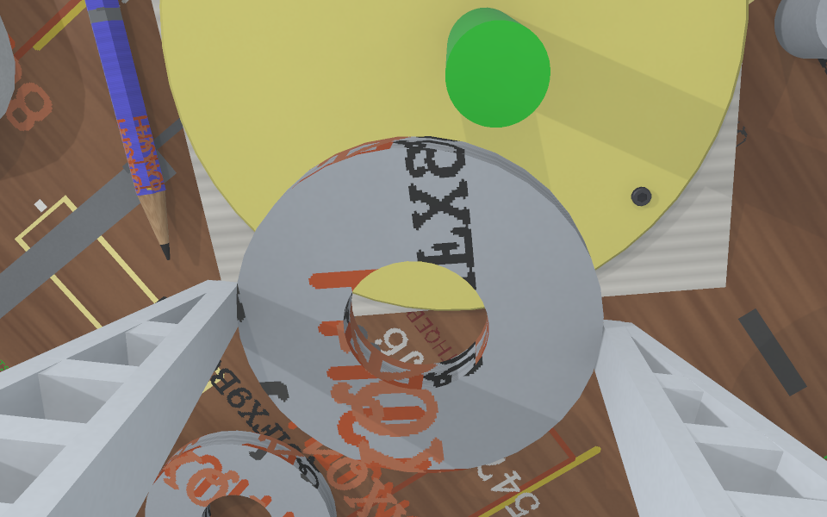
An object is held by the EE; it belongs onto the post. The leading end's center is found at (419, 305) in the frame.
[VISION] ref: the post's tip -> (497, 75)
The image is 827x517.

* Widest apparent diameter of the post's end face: 109 px
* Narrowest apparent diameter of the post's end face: 103 px
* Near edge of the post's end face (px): (497, 20)
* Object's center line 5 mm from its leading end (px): (416, 321)
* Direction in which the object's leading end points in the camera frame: [0.09, -0.40, 0.91]
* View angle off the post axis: 8°
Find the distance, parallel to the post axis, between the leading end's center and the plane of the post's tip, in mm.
Hard to tell from nearly end-on: probably 9 to 21 mm. A look from the side would help.
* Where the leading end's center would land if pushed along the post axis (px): (422, 274)
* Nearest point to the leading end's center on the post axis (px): (503, 87)
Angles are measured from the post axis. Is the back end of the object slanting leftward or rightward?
It slants leftward.
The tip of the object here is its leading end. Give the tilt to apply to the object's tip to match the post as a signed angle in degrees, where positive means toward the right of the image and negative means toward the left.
-2°
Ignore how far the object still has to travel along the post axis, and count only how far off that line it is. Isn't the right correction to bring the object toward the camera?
Yes
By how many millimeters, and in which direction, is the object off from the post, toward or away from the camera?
32.1 mm away from the camera
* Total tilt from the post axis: 2°
